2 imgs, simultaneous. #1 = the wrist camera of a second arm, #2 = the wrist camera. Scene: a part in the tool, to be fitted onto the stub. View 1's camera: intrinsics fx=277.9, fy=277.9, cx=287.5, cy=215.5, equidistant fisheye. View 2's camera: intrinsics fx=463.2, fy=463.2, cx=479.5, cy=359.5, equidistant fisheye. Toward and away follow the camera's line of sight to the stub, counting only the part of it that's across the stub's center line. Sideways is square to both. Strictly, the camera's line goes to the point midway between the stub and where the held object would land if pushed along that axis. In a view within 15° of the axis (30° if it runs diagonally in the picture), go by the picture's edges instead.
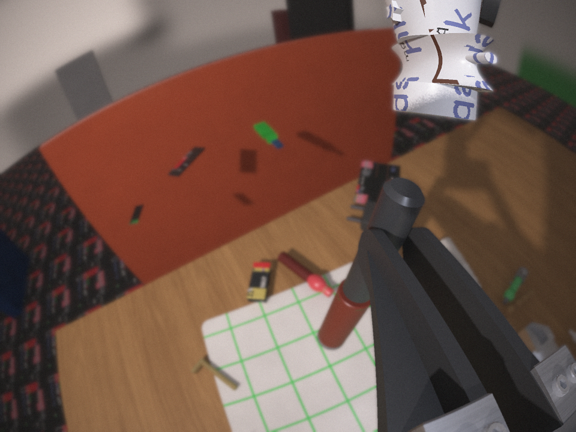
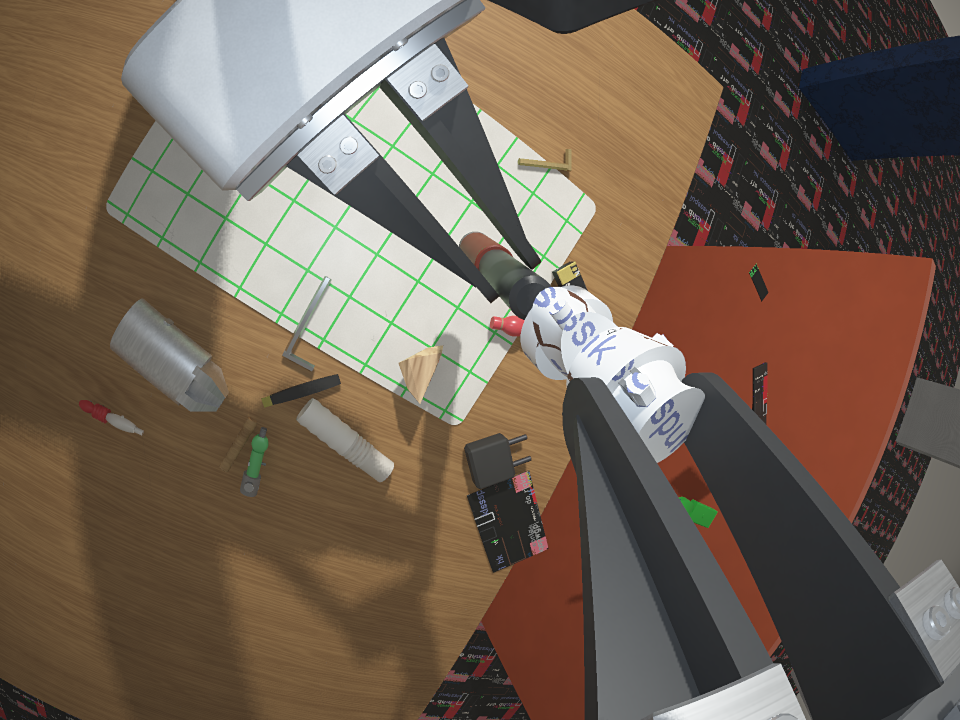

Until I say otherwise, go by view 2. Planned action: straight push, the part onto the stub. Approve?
Not yet. Tilt the part's rear end 15° left and 13° toward the top of the picture, pivoting on its leading end. Shift the part 0.05 cm toward the top of the picture. Then guide it straight on.

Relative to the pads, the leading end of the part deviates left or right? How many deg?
left, 16°
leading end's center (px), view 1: [434, 114]
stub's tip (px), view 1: [406, 187]
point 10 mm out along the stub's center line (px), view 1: [417, 161]
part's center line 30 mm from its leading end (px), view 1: [434, 13]
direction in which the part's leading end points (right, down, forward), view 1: [0.02, 0.91, 0.41]
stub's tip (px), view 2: [533, 299]
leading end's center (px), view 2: [559, 325]
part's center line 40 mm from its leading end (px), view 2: [657, 416]
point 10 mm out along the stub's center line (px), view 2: [542, 308]
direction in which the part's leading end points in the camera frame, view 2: [-0.42, -0.54, 0.73]
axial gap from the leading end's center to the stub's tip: 2.60 cm
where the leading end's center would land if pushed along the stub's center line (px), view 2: [533, 301]
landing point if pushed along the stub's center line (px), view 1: [406, 186]

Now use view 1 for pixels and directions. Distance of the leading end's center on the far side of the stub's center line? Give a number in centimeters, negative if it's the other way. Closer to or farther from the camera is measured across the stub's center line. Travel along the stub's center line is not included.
0.05
